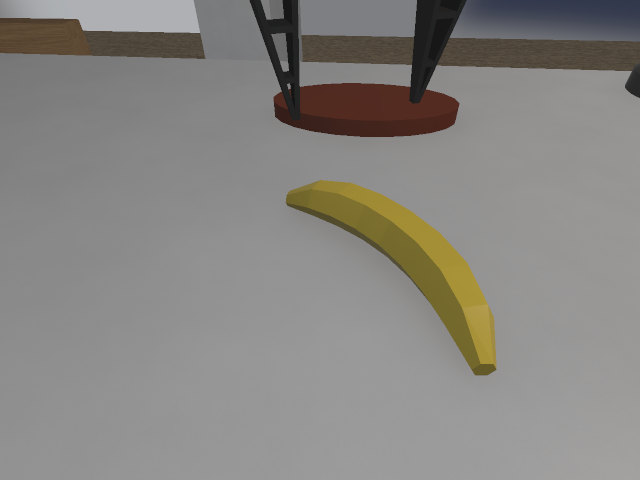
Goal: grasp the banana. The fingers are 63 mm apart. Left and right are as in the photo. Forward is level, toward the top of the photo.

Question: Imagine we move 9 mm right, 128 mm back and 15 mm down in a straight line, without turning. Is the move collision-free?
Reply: Yes
